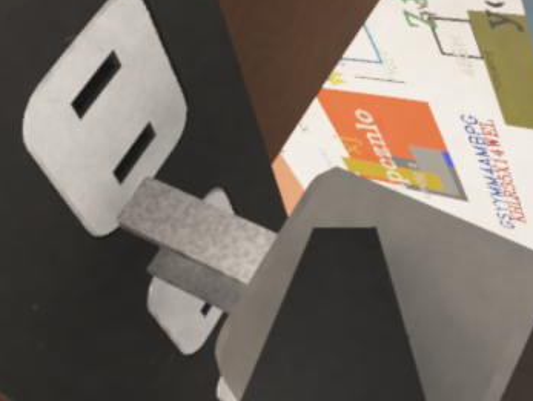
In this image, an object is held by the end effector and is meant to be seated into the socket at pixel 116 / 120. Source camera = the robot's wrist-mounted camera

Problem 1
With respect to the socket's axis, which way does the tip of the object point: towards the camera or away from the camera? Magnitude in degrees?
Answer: towards, 3.1°
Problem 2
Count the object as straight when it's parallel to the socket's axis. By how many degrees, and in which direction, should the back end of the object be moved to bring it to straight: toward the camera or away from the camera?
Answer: 3.1°, toward the camera
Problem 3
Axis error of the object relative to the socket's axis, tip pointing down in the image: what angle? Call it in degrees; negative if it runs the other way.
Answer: -1.2
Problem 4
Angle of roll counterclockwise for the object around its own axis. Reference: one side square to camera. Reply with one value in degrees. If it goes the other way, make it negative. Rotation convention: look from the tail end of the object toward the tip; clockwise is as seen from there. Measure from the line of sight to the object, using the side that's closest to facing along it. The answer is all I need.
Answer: -17.8
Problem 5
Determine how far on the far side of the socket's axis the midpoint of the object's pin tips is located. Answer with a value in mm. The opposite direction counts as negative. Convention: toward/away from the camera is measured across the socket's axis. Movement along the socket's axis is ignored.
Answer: 10.5
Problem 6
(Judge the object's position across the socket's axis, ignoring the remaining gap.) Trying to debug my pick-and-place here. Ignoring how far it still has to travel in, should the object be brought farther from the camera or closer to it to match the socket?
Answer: Closer
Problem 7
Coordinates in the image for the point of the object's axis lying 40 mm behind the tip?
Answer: [459, 373]
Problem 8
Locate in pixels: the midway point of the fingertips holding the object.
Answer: [351, 292]
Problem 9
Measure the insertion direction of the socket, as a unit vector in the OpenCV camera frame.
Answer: [-0.87, -0.37, 0.31]
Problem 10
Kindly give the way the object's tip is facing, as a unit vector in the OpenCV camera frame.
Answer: [-0.88, -0.40, 0.26]
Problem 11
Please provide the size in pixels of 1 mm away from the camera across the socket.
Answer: 5.3
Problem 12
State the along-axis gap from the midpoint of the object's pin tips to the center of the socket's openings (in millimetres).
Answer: 2.5 mm
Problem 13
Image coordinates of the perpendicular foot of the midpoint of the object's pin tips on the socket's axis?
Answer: [134, 127]
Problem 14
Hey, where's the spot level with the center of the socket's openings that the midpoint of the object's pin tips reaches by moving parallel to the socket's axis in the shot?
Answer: [129, 219]
